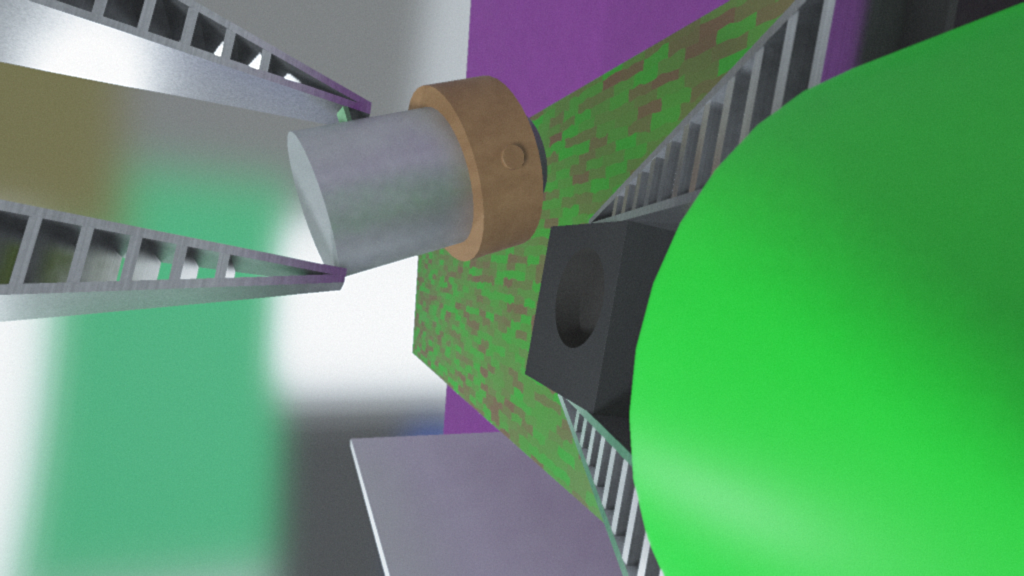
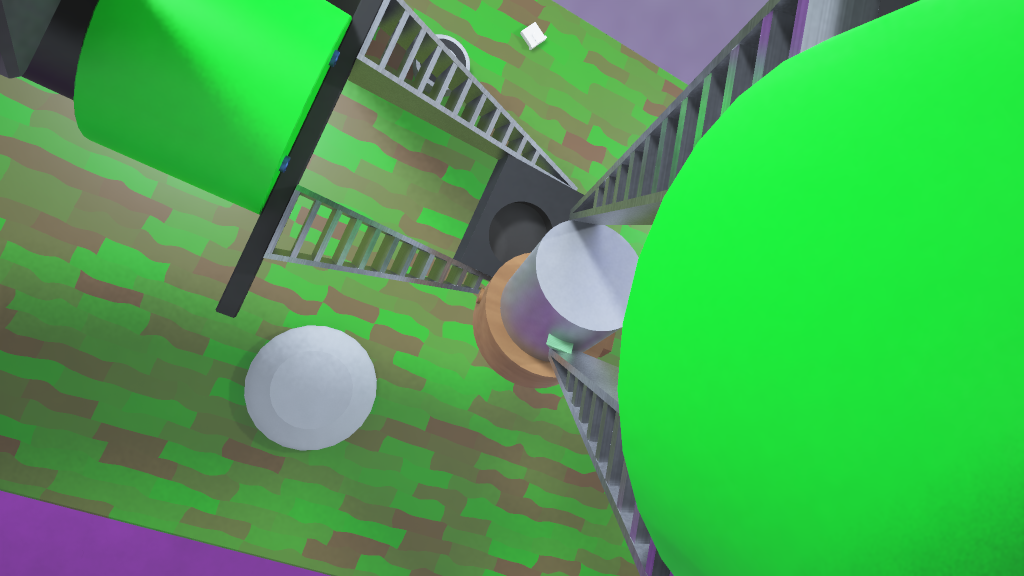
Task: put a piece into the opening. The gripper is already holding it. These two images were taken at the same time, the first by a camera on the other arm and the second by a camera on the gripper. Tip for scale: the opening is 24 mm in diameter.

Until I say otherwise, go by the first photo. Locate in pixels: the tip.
(522, 158)
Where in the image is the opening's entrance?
(577, 297)
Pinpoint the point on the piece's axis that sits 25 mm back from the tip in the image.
(427, 180)
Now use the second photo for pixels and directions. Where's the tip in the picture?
(525, 333)
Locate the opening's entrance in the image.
(521, 235)
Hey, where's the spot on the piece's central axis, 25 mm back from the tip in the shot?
(554, 307)
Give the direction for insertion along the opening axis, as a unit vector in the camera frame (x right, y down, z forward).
[-0.28, -0.09, 0.96]
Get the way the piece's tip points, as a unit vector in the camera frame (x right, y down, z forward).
[-0.32, 0.37, 0.87]
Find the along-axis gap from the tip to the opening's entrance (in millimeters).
16.1
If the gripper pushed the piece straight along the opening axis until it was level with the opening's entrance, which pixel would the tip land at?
(511, 326)
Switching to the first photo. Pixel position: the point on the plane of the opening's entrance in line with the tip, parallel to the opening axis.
(580, 173)
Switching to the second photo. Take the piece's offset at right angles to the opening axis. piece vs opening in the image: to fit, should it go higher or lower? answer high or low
high
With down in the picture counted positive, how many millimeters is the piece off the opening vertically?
32.3 mm
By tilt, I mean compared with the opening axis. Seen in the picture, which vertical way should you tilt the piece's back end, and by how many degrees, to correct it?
Down, 27°
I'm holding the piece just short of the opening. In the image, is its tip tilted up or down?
Down
